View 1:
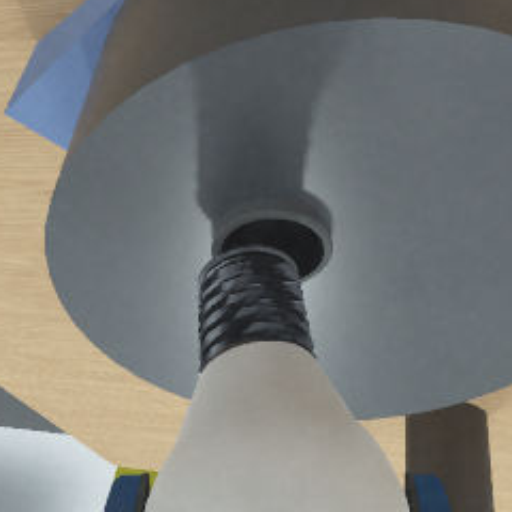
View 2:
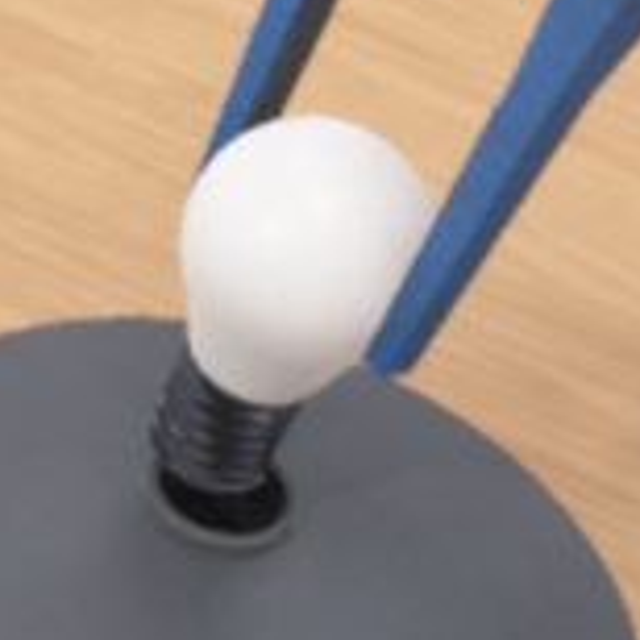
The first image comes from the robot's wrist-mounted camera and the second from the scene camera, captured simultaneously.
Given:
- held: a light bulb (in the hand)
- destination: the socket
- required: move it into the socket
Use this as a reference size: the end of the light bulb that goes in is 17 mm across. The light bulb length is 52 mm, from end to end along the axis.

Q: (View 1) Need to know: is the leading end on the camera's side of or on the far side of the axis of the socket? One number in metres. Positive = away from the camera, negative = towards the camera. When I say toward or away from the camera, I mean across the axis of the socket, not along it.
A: 0.0009
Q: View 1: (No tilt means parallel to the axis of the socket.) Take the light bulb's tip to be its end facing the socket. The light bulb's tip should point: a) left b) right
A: b
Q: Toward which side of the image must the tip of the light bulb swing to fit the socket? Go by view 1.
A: Right
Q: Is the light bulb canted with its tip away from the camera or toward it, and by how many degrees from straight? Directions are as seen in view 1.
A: Tip away from the camera, 4°
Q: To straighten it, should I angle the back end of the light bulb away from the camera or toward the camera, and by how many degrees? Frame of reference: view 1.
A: Away from the camera, 4 degrees
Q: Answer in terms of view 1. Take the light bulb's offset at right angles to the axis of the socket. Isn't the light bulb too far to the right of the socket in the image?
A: No
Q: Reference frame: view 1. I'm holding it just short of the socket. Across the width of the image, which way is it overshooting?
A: To the left.
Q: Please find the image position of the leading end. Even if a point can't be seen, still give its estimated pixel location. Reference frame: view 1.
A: x=248, y=277
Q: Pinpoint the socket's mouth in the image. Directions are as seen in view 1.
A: x=272, y=253
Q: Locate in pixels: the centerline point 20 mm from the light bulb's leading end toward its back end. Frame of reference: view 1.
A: x=261, y=401
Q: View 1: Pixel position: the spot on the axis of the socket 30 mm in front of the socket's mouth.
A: x=276, y=455
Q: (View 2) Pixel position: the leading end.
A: x=207, y=447
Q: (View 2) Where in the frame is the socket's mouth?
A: x=223, y=487
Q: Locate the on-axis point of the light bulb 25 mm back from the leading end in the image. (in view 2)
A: x=276, y=311
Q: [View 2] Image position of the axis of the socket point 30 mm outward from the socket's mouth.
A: x=278, y=311
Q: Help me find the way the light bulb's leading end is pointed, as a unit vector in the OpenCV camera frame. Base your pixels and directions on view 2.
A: [-0.36, 0.74, 0.56]
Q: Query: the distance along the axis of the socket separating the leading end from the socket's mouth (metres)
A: 0.0039
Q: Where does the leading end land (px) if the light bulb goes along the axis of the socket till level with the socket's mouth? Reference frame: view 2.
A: x=200, y=470
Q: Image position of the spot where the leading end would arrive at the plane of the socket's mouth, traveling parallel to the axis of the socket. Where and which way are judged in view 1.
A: x=248, y=256
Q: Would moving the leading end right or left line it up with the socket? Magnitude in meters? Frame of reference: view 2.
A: 0.0035 m right
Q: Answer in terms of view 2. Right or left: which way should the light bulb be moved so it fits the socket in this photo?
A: right
